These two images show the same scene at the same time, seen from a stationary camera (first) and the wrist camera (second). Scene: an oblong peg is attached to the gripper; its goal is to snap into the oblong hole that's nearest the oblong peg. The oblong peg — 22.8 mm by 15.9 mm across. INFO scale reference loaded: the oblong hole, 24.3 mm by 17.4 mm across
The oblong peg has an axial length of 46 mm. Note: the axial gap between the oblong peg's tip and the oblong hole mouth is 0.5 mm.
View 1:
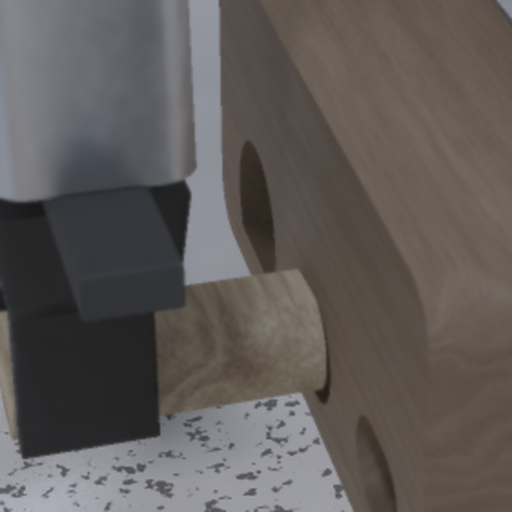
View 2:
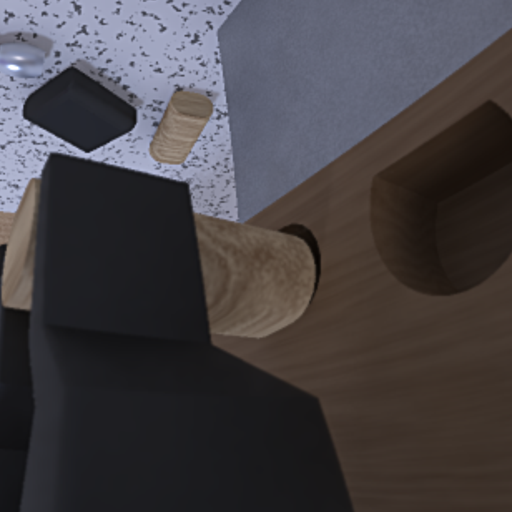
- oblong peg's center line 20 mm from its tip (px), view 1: [180, 348]
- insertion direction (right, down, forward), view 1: [0.93, -0.11, 0.35]
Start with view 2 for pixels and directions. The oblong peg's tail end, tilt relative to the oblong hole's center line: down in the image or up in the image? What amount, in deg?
0°
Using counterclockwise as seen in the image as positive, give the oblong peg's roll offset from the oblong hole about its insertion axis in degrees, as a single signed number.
6
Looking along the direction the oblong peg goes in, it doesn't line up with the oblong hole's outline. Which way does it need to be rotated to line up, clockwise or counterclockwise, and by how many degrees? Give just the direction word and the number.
clockwise 6
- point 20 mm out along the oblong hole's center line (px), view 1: [184, 356]
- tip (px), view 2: [273, 288]
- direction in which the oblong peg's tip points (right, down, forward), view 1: [0.93, -0.11, 0.35]
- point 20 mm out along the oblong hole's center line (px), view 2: [180, 260]
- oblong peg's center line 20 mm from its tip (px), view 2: [177, 272]
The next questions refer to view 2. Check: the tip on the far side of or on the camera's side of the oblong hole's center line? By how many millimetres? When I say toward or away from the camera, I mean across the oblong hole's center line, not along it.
0 mm
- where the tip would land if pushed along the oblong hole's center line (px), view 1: [311, 327]
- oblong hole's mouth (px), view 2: [275, 277]
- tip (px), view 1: [308, 328]
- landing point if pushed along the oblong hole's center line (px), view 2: [275, 288]
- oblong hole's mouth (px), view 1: [310, 336]
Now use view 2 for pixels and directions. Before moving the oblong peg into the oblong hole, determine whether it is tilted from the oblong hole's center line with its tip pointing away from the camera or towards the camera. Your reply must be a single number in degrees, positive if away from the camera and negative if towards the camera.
0
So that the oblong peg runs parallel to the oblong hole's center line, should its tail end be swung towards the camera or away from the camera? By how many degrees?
0°
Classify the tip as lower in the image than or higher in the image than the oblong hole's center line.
lower
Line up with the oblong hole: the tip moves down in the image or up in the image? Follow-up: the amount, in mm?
2 mm up
